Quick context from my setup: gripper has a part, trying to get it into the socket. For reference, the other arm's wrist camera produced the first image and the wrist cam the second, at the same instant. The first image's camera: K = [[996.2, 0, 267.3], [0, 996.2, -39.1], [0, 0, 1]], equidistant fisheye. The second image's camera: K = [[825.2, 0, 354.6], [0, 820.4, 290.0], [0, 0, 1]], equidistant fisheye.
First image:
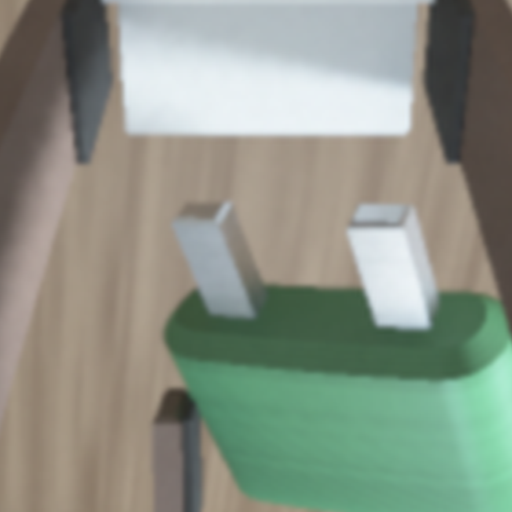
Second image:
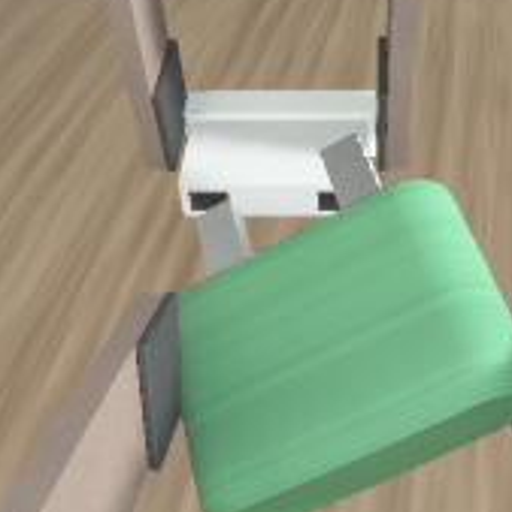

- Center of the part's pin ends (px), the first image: (285, 212)
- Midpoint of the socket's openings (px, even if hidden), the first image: (267, 116)
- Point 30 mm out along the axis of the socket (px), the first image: (267, 312)
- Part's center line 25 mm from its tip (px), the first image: (341, 366)
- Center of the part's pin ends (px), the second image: (278, 180)
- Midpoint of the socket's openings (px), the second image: (273, 200)
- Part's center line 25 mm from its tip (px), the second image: (318, 304)
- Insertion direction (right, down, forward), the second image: [0.01, -0.79, 0.61]
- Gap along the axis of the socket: 0.0060 m
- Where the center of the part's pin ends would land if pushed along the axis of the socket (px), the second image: (281, 154)
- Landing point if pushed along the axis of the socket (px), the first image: (286, 166)

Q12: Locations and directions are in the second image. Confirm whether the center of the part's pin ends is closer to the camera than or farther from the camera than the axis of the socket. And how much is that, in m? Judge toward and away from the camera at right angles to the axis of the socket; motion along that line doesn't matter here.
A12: 0.0109 m closer

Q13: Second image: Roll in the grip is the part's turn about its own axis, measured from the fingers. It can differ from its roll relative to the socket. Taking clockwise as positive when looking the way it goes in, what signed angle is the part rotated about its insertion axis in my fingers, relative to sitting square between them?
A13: -24.0°

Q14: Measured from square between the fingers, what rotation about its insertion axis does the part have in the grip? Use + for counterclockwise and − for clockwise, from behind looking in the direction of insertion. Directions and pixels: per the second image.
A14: 24.0°

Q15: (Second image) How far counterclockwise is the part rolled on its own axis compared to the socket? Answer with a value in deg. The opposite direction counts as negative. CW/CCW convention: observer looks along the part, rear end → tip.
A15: 23.2

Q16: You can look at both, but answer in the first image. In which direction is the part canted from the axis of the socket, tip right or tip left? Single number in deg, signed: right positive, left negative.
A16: -16.5

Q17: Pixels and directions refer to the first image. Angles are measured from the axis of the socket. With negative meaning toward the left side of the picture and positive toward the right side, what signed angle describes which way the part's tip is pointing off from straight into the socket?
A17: -16.5°

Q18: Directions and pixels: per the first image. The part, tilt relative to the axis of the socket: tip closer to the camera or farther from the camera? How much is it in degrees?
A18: 0.6° closer
